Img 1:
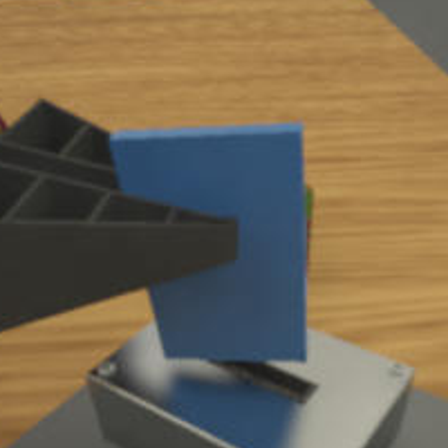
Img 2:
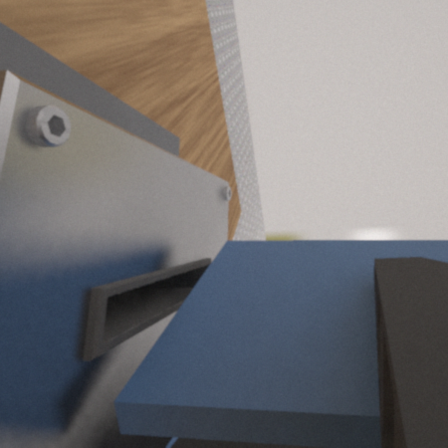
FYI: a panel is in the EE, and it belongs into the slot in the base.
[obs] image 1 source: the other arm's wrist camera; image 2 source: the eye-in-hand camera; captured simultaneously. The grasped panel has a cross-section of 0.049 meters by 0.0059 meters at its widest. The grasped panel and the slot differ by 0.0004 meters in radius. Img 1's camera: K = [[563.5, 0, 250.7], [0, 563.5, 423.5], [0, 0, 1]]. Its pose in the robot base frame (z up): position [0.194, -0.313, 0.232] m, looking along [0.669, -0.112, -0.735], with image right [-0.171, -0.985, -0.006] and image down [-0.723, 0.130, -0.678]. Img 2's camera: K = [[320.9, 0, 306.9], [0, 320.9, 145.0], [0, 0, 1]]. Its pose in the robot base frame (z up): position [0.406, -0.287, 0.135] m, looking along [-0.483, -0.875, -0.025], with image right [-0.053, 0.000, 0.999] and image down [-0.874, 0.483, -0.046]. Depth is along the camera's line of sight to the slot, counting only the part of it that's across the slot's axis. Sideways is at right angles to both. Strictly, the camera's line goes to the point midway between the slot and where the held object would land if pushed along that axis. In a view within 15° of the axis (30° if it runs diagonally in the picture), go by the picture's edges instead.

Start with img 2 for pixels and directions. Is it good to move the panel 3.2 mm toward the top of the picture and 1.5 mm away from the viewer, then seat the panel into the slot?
Not yet. Tilt the panel's tail end 3° toward the top of the picture and 4° away from the viewer, pivoting on its leading end. Roll it 26° clockwise, as seen from its tail end. Then make that move, and slide it straight in.
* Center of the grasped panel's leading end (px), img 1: (235, 355)
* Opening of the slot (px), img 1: (245, 363)
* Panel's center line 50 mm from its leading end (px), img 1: (216, 217)
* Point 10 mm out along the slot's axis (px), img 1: (245, 341)
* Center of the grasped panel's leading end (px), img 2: (190, 305)
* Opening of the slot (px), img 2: (174, 290)
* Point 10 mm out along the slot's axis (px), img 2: (216, 289)
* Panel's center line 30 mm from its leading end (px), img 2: (324, 308)
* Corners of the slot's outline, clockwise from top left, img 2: (108, 297), (210, 264), (209, 287), (103, 343)
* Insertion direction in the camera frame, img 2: [-1.00, 0.05, 0.03]
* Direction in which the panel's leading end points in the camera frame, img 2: [-0.99, 0.03, 0.11]
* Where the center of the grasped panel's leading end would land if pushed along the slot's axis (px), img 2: (169, 306)
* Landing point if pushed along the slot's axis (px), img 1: (235, 366)
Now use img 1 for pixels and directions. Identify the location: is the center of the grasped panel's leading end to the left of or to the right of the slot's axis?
Left
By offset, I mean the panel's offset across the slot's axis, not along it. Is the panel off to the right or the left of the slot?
It's off to the left.
